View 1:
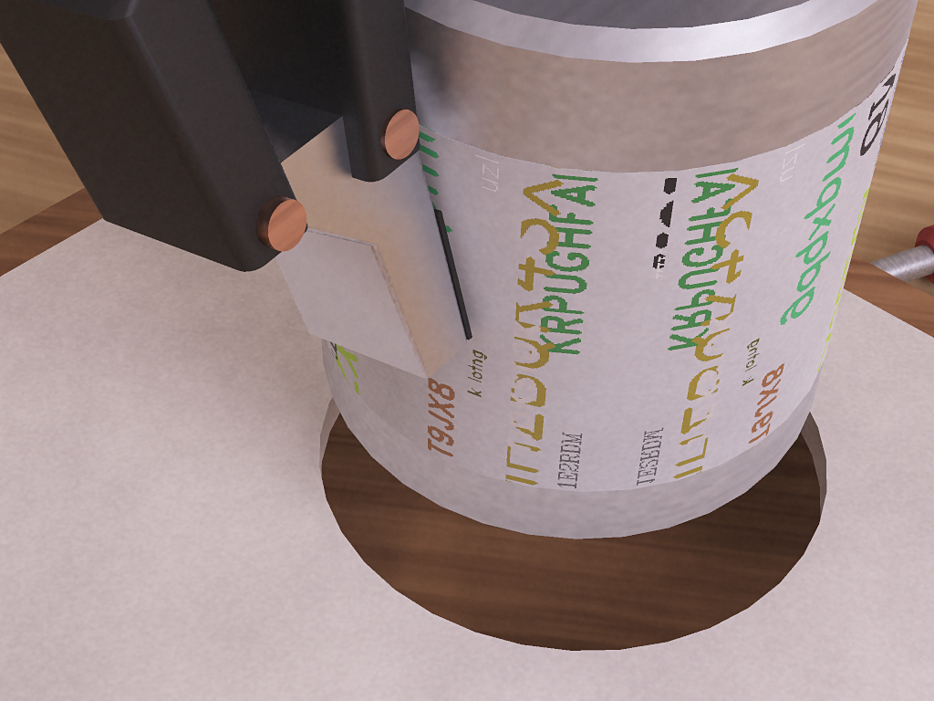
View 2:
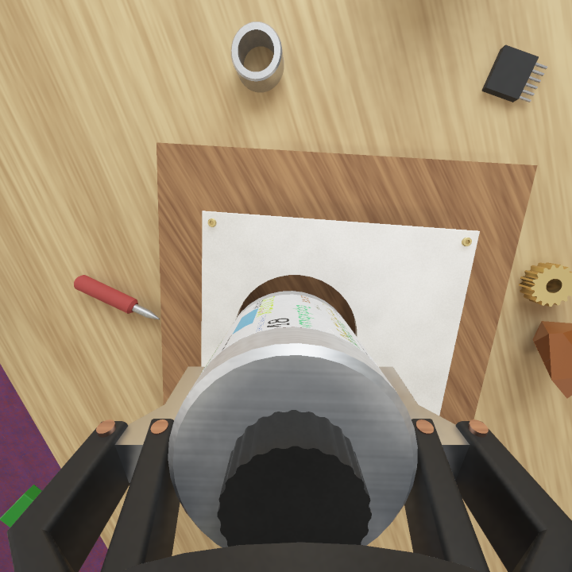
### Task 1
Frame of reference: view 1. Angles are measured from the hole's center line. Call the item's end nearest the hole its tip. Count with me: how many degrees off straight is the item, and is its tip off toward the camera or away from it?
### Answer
5 degrees, away from the camera.
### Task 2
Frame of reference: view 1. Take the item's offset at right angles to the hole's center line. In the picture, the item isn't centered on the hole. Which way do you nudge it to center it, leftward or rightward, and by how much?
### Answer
Rightward, 1.6 mm
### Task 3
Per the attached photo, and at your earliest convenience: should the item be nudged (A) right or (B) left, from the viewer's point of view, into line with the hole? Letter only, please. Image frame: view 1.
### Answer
A
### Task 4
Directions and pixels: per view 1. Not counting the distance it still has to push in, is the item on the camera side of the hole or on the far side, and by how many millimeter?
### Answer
On the far side, 3.6 mm.
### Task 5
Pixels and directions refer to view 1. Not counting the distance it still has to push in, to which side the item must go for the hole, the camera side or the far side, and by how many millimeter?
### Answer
To the camera side, 3.6 mm.
